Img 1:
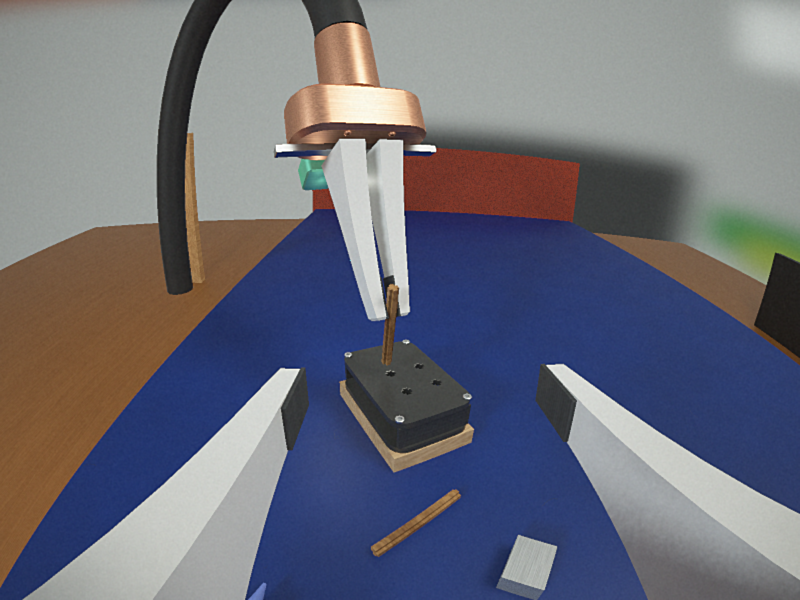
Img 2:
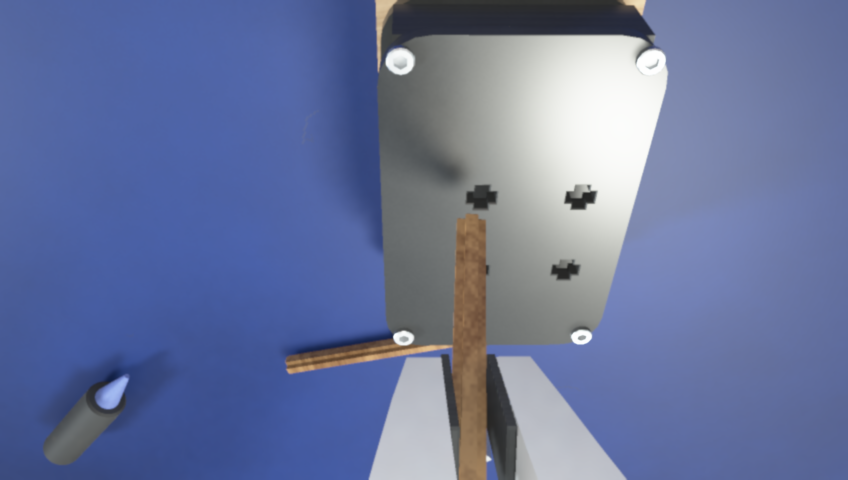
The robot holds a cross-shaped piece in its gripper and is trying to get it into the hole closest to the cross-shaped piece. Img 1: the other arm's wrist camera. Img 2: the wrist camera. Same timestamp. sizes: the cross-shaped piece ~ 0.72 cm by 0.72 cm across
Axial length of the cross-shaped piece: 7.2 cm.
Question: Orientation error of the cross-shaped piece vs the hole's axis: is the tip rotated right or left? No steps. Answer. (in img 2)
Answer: Right

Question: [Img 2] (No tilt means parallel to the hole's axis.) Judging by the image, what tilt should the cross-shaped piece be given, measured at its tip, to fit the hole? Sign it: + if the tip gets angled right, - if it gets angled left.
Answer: -6°

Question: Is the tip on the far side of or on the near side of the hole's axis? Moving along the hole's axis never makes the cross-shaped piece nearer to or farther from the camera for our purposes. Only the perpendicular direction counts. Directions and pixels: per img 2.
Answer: Near side

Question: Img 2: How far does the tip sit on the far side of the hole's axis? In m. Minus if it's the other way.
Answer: -0.0015

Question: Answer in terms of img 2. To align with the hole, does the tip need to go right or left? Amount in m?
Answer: 0.0035 m right

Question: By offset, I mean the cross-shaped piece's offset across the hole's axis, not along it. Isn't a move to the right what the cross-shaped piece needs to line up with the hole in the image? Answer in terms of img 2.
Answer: Yes

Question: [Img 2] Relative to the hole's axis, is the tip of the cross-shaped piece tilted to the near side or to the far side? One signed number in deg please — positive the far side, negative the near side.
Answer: -13

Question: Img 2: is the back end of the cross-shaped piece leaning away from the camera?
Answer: yes
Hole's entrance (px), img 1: (390, 373)
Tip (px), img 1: (386, 362)
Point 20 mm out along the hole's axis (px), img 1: (391, 351)
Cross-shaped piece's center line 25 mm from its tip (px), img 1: (388, 338)
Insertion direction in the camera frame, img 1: [-0.04, 0.92, 0.39]
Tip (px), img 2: (471, 221)
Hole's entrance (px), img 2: (481, 197)
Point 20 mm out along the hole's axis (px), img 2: (489, 247)
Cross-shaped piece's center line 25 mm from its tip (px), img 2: (469, 309)
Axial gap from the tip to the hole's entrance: 0.0110 m
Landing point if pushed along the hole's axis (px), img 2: (468, 195)
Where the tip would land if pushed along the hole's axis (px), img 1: (386, 374)

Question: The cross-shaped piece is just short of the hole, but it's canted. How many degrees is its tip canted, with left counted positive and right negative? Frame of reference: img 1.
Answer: +3°
